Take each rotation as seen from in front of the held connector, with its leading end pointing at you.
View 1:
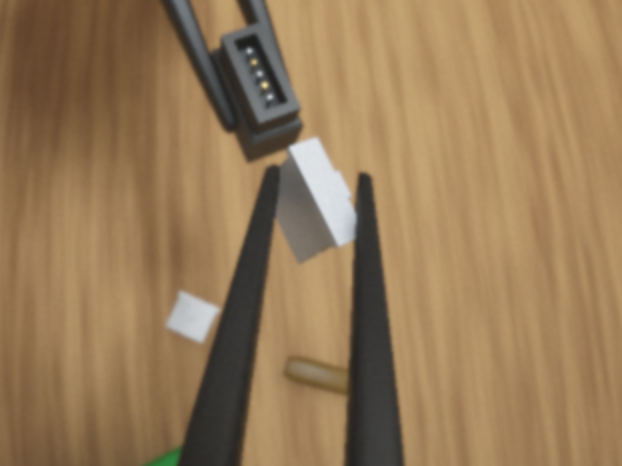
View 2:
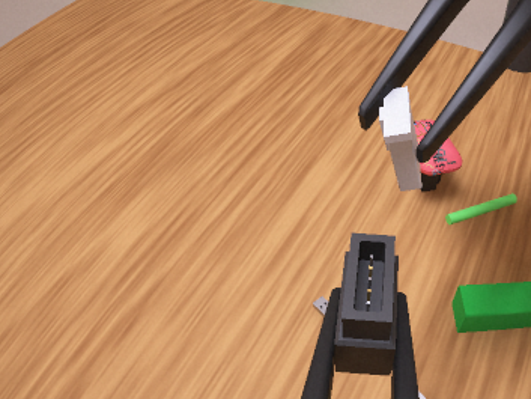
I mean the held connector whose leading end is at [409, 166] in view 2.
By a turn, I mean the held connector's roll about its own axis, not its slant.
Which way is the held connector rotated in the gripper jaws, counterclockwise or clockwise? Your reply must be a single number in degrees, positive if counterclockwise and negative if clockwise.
-34

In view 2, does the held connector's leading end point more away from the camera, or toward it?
Away
